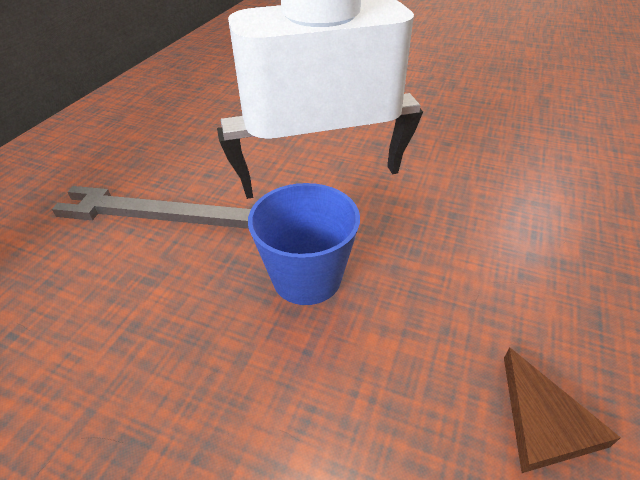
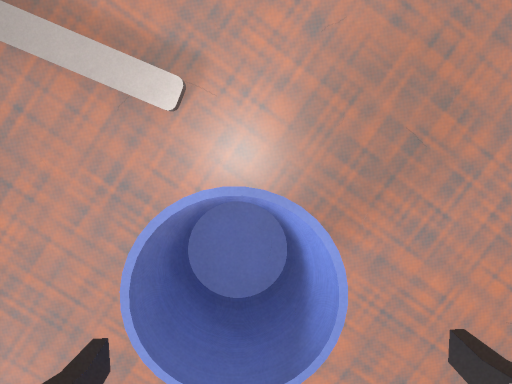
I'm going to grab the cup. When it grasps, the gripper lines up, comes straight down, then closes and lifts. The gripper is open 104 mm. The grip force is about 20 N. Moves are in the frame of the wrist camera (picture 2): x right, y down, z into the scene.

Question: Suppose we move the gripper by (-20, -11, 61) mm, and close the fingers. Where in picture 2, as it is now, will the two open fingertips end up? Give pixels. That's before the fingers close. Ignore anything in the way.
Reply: (112, 277) and (341, 272)

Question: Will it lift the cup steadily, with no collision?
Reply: Yes
